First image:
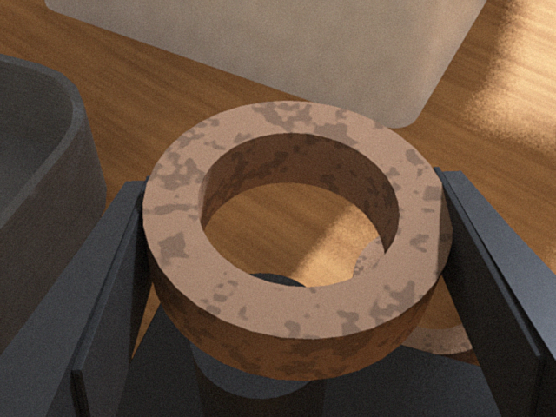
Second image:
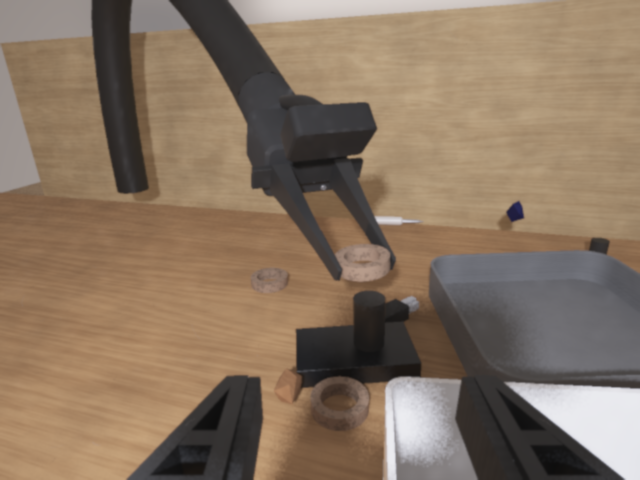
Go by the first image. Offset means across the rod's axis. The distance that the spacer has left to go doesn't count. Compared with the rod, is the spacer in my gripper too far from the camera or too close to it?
It's too close to the camera.
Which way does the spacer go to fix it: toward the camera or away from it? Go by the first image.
Away from the camera, 1 mm.
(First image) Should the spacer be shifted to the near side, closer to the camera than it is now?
No
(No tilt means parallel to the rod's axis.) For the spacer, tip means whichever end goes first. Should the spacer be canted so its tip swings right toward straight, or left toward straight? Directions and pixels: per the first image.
Right
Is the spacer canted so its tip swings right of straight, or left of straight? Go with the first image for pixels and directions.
Left
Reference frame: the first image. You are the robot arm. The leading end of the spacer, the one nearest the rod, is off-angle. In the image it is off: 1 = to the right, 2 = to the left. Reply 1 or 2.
2
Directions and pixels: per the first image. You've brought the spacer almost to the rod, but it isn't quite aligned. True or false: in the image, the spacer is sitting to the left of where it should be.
False
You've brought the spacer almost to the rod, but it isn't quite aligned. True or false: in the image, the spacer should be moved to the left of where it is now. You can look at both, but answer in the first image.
True
